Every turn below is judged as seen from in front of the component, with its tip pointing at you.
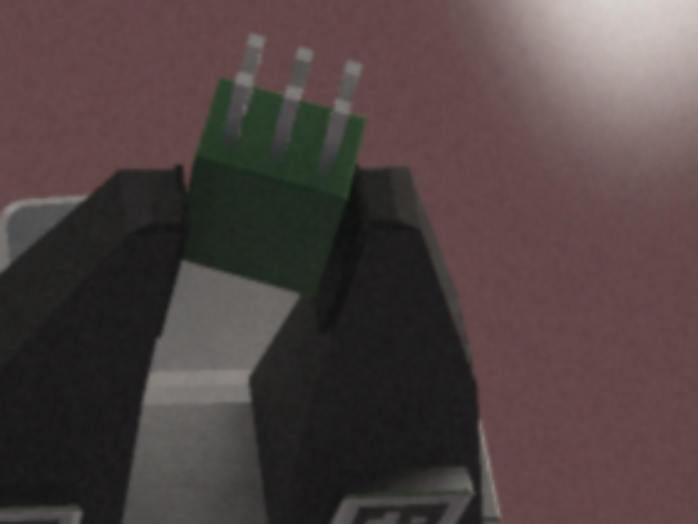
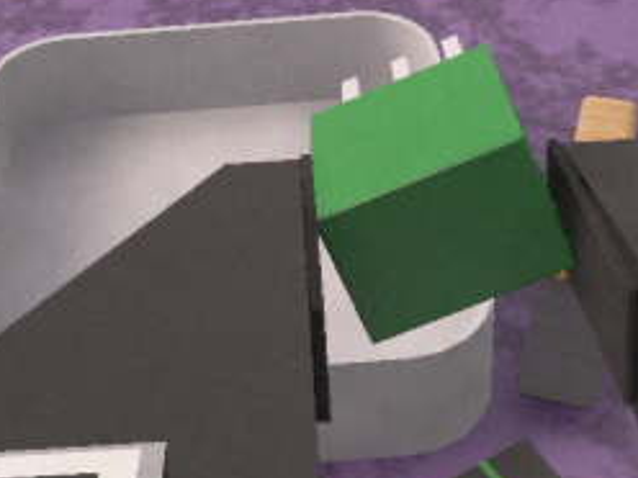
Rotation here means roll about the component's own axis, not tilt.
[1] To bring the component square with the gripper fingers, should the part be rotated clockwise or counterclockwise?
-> Counterclockwise
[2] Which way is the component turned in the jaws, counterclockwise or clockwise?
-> Clockwise
